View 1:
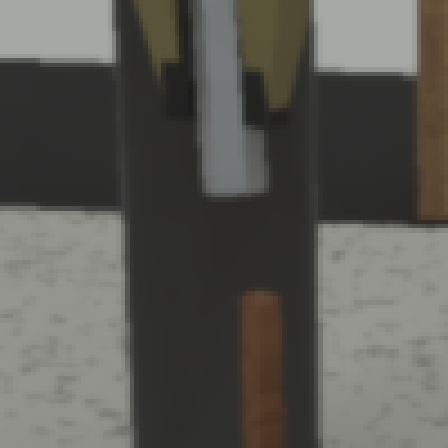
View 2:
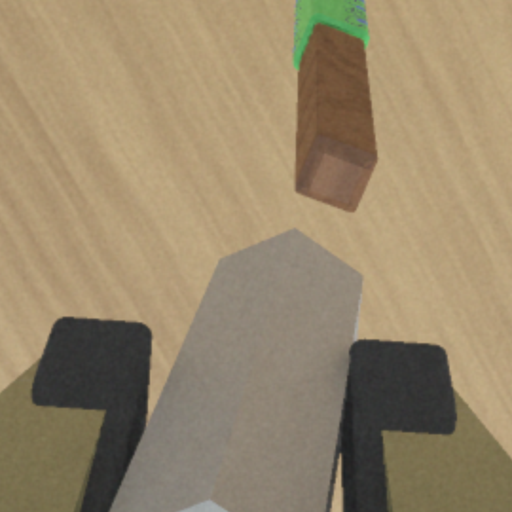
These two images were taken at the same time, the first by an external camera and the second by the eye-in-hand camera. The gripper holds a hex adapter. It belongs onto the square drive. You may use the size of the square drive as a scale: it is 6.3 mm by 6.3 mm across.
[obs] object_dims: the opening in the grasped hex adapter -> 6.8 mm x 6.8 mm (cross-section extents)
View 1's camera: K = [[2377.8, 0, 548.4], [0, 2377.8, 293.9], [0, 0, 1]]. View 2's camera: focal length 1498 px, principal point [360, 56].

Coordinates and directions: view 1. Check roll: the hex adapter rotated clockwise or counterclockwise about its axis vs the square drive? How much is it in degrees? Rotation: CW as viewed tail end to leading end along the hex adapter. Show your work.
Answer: Across its leading end, its midline runs from [213, 191] to [257, 192]
Matched to the square drive, that would run from [219, 190] to [251, 193]
So it's rolled about 16° counterclockwise
Final answer: Counterclockwise, 16°
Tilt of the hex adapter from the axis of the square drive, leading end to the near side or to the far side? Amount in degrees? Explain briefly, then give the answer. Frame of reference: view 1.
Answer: If it were straight, the hex adapter would be seen about 77° from end-on
It's seen about 84° from end-on
Its tail end leans 84 - 77 = 7° to the far side, so its leading end points to the near side
Final answer: Near side, 7°
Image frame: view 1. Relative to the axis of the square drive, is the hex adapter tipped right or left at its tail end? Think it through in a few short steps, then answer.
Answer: Leading end at [235, 192]
30 mm back along its center line: [225, 49]
If it were straight, that would be at [231, 51]
The difference has a component of 5.5 px left
At about 4.84 px/mm, that's 5.5 / 4.84 = 1.1 mm
Its tail end leans asin(1.1 / 30) = 2° that way, so its leading end points right
Final answer: Left
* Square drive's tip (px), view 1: [260, 294]
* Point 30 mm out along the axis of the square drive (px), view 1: [256, 156]
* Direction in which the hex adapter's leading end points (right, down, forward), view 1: [0.05, 0.99, 0.16]
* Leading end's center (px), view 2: [288, 304]
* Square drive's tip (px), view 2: [336, 178]
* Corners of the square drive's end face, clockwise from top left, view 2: [320, 145], [372, 164], [351, 211], [300, 193]
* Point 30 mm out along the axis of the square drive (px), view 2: [342, 325]
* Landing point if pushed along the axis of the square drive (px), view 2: [291, 199]
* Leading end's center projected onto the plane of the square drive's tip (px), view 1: [238, 294]
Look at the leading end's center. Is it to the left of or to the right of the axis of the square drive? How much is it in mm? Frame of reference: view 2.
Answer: Left, 4.2 mm
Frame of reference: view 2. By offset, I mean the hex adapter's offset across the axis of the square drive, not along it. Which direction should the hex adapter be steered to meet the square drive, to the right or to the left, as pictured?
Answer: It should be steered to the right.
